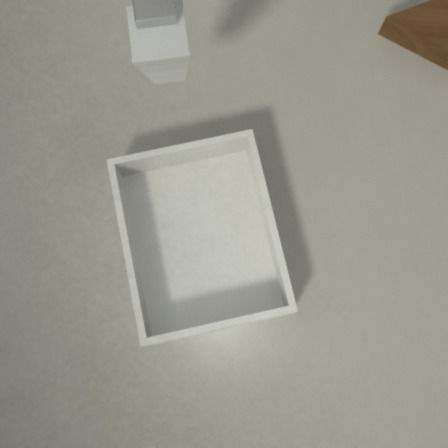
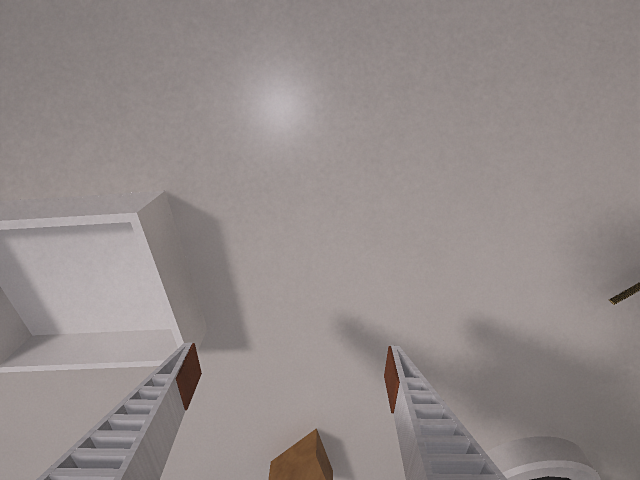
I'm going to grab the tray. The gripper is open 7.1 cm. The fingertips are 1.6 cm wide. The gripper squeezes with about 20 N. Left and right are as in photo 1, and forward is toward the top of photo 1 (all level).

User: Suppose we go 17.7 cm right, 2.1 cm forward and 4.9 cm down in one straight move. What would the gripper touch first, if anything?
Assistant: Nothing
